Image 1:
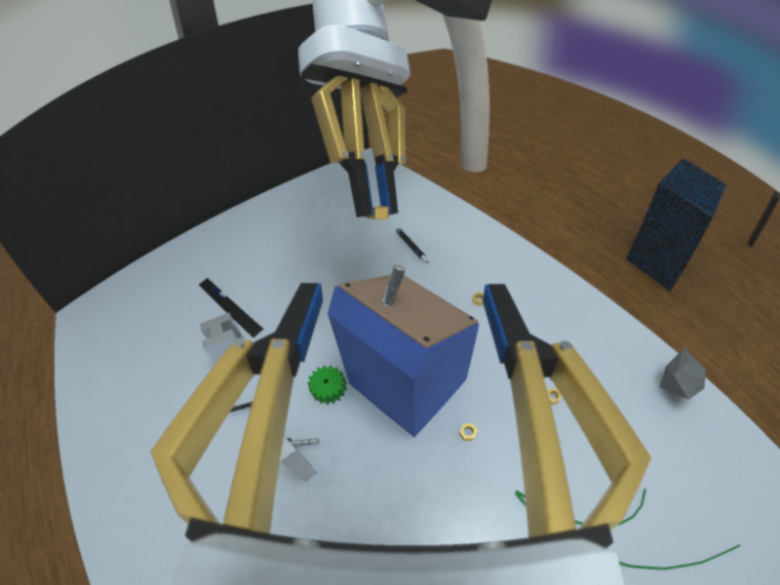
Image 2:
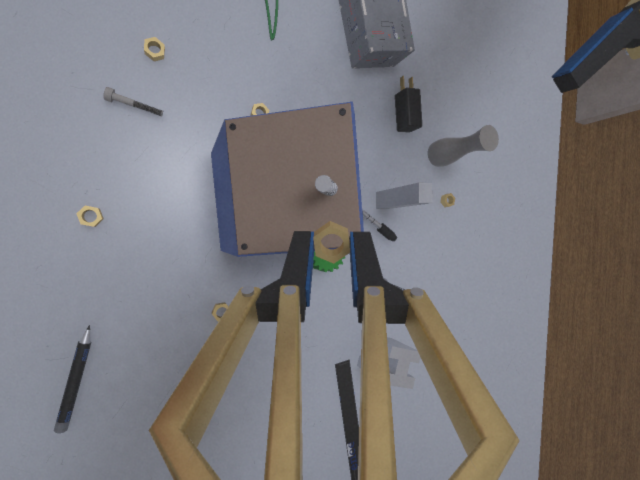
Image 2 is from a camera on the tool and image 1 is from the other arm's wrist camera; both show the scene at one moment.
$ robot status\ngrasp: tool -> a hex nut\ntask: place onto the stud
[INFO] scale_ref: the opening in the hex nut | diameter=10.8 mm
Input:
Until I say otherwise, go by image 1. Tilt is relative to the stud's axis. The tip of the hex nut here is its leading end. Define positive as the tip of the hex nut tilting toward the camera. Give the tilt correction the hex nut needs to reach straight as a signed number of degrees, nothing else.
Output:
-5
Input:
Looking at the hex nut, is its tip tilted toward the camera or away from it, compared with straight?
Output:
toward
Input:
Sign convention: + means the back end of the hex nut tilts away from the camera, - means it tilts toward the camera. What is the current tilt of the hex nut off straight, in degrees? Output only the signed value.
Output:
+5
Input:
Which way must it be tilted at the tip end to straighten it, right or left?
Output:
left
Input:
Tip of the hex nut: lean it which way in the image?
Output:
Left
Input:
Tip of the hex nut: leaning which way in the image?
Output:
Right
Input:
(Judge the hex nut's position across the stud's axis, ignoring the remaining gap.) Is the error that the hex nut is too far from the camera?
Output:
Yes
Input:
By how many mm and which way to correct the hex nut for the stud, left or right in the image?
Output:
28 mm right
